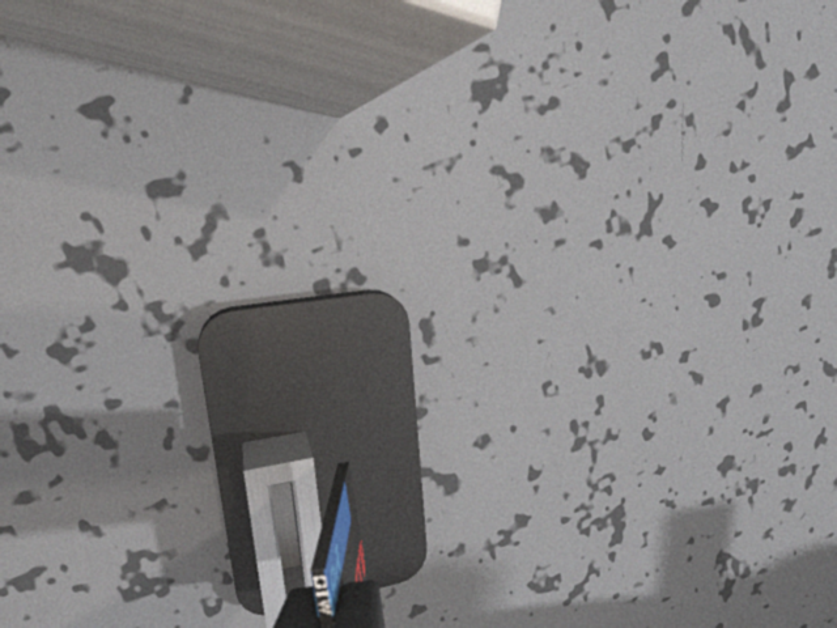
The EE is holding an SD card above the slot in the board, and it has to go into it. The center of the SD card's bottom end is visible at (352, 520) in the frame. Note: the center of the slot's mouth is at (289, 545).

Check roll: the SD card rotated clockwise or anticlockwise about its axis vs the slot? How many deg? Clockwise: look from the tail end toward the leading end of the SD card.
anticlockwise, 2.5°

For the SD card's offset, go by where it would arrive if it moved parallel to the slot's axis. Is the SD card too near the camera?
Yes

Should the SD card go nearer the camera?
No
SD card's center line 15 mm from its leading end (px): (344, 570)
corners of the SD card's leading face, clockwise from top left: (337, 462), (349, 461), (367, 576), (356, 578)
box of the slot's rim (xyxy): [270, 483, 307, 605]
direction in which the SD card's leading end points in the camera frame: [-0.01, -0.22, 0.97]
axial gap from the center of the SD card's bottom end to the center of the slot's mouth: 9 mm
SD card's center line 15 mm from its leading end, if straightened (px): (369, 566)
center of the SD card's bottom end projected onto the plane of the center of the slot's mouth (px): (344, 498)
